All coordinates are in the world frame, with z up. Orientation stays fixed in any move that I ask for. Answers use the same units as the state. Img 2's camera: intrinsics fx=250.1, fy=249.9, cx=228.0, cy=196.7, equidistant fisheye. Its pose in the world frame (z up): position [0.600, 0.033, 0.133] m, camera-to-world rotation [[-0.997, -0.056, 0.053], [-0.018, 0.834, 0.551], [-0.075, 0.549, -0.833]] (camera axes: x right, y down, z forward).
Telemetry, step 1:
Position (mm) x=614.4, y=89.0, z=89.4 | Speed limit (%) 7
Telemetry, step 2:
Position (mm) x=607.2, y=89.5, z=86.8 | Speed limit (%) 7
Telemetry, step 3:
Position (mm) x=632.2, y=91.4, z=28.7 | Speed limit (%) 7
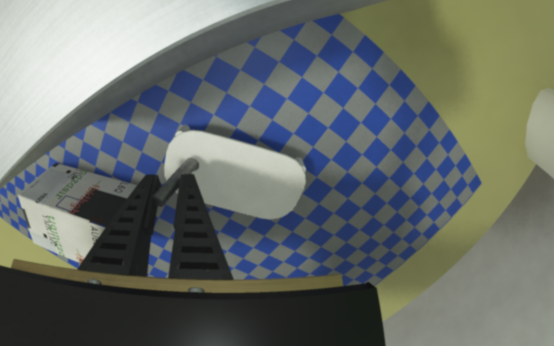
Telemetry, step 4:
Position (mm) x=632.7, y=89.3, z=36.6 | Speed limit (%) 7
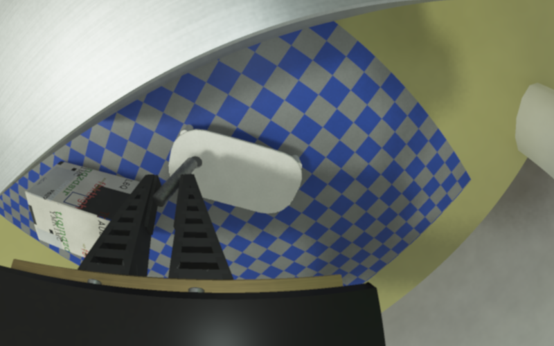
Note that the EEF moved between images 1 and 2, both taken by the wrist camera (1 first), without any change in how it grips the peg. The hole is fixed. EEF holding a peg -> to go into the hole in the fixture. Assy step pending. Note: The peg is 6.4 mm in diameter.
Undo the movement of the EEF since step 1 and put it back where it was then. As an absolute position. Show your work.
Now at x=632.7, y=89.3, z=36.6
Move by x=-18.3, y=-0.3, z=52.8
x: 632.7 - 18.3 = 614.4
y: 89.3 - 0.3 = 89.0
z: 36.6 + 52.8 = 89.4
=> x=614.4, y=89.0, z=89.4
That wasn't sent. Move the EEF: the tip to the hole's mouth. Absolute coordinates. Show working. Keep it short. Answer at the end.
Now at x=632.7, y=89.3, z=36.6
Move by x=0.4, y=4.7, z=-10.6
x: 632.7 + 0.4 = 633.1
y: 89.3 + 4.7 = 94.0
z: 36.6 - 10.6 = 26.0
=> x=633.1, y=94.0, z=26.0
